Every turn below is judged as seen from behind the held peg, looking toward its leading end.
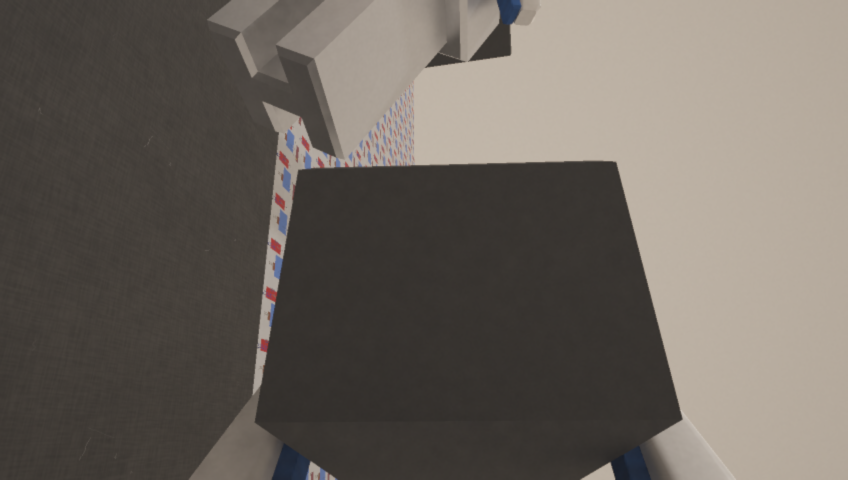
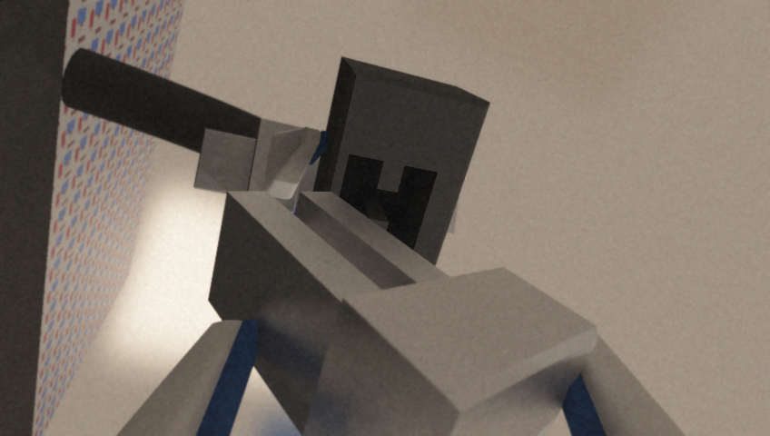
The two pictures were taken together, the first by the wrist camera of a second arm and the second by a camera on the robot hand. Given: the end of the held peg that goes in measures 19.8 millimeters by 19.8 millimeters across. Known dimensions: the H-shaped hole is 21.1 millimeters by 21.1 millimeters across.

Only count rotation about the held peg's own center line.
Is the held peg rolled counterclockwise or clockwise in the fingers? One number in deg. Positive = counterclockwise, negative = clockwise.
-22
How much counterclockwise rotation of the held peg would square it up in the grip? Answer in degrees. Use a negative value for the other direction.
22
